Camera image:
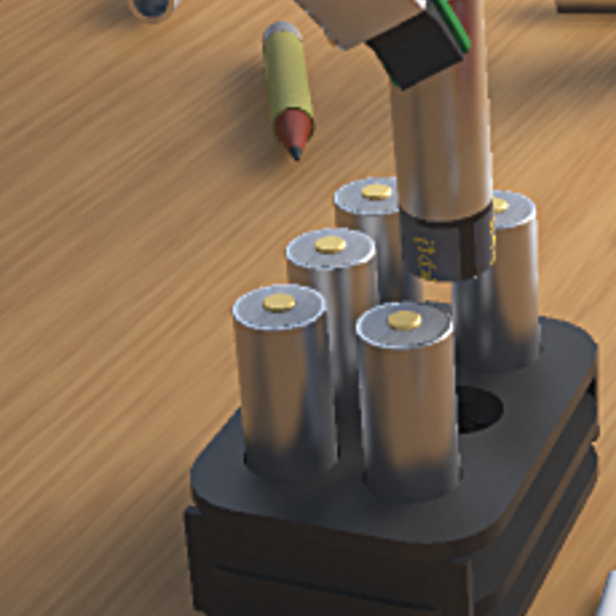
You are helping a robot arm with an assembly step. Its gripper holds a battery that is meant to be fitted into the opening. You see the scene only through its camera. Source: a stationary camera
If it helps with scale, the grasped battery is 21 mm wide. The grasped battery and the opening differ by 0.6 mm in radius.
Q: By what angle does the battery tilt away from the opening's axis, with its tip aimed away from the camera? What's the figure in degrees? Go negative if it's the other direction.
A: 7

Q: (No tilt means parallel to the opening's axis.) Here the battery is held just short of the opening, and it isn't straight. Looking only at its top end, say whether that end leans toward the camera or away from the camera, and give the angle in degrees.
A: Toward the camera, 7°

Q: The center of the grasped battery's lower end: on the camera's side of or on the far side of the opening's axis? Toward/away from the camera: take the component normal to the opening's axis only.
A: camera's side

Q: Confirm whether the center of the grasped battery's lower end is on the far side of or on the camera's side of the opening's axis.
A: camera's side
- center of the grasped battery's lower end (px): (449, 257)
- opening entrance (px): (456, 409)
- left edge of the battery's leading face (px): (402, 260)
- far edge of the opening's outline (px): (455, 385)
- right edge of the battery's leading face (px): (495, 254)
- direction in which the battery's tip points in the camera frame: [0.09, 0.84, 0.53]
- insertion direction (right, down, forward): [0.07, 0.90, 0.43]
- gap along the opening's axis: 0.042 m
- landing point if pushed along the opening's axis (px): (456, 418)
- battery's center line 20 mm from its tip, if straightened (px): (445, 176)
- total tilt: 7 degrees
